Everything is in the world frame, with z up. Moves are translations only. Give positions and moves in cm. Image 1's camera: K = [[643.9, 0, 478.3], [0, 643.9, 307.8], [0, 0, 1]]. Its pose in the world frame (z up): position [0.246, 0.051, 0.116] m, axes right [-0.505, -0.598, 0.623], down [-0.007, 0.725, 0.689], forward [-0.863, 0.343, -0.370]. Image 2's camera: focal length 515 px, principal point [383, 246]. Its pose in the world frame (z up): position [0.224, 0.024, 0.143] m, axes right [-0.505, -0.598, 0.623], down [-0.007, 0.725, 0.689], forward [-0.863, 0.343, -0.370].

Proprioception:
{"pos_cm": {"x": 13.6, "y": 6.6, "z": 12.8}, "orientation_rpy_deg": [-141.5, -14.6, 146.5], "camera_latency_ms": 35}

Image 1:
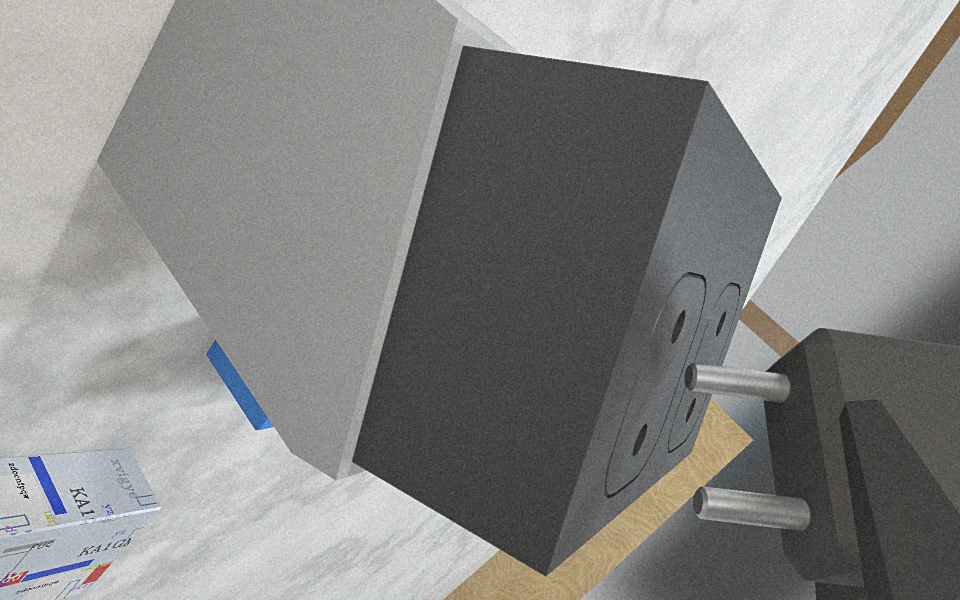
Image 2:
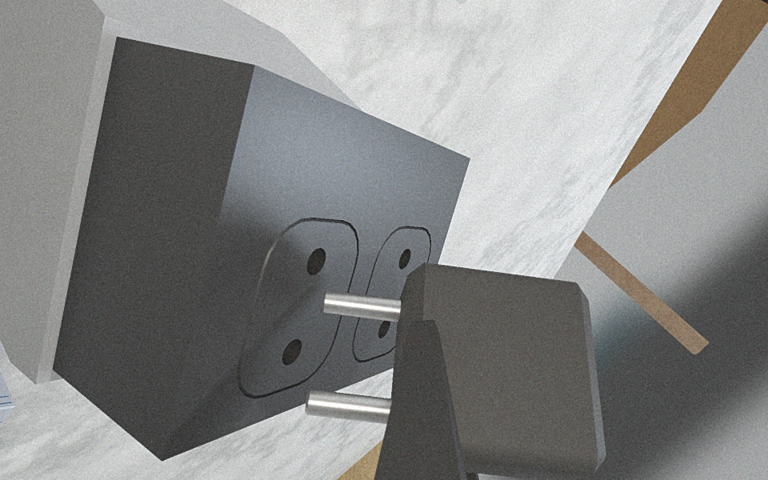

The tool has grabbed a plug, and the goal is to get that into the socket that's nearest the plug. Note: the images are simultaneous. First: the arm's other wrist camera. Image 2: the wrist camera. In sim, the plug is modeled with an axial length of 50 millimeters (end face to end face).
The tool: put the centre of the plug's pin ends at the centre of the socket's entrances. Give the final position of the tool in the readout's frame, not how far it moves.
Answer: {"x": 13.2, "y": 6.5, "z": 11.9}
